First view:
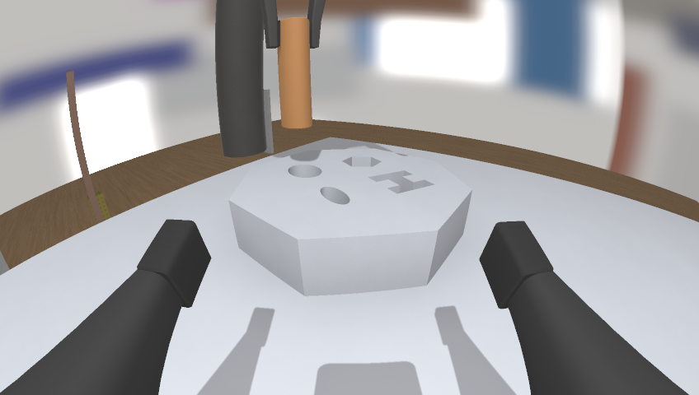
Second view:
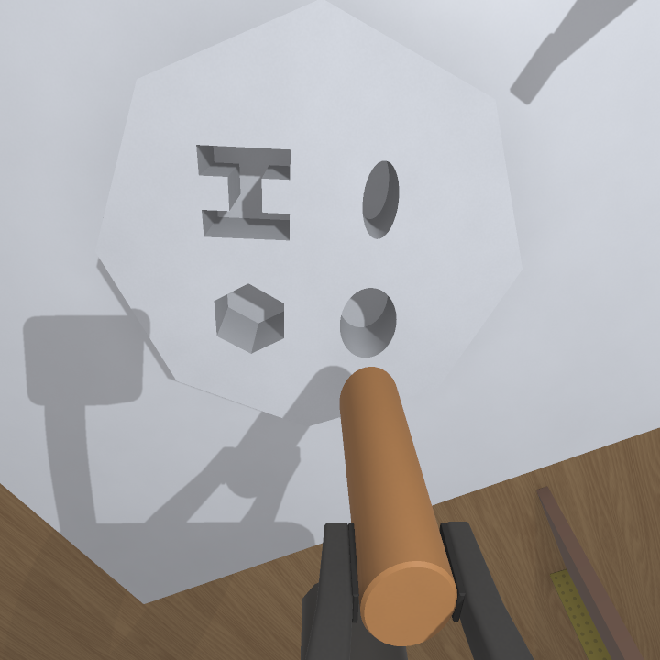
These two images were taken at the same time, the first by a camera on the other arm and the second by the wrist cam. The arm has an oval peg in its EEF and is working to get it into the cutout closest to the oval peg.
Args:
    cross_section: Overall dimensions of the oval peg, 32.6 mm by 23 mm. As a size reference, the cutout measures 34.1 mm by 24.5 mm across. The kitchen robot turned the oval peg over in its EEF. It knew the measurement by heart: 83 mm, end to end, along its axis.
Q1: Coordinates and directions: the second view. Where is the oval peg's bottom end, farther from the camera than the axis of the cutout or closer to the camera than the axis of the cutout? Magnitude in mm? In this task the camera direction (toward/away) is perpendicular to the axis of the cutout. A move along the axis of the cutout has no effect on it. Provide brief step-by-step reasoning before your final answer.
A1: The second view: tip at (368, 400), cutout at (368, 324)
The first view: tip at (296, 126), cutout at (304, 170)
Let g be the gap along the axis, d the offset away from the second view's camera, and s the offset to the right in the second view
s ≈ -5.2 mm
In the second view it looks 29.3 mm out along the axis: 0.47 g + 0.88 d + 0.02 s = 29.3
In the first view it looks 35.6 mm out along the axis: 0.95 g + 0.27 d - 0.17 s = 35.6
Solving: g = 31.9 mm, d = 16.4 mm
So: Farther, 16.4 mm

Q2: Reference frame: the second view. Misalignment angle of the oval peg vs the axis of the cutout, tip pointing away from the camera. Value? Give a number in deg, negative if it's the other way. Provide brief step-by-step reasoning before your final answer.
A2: Tip at (368, 400)
50 mm back along its center line: (388, 500)
If it were straight, that would be at (384, 502)
The difference has a component of 1.3 px closer to the camera
At about 2.35 px/mm, that's 1.3 / 2.35 = 0.6 mm
Its rear end leans asin(0.6 / 50) = 1° that way, so its tip points farther from the camera
So: 1

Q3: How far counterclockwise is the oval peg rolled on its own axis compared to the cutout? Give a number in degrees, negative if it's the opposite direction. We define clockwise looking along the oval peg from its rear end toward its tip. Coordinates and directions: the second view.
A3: 3

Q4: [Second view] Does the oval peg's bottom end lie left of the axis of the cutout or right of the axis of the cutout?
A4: Left

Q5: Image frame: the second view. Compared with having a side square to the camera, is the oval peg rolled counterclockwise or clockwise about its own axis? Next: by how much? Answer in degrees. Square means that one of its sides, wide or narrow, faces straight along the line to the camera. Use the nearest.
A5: Clockwise, 11°
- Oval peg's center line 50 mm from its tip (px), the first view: (293, 62)
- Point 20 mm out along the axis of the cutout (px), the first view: (303, 145)
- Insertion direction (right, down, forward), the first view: [0.00, 0.91, 0.41]
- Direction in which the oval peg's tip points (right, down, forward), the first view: [0.01, 0.90, 0.43]
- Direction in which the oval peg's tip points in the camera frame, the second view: [-0.04, -0.48, 0.88]
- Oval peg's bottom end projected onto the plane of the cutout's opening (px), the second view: (362, 357)
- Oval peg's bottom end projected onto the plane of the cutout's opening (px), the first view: (298, 164)
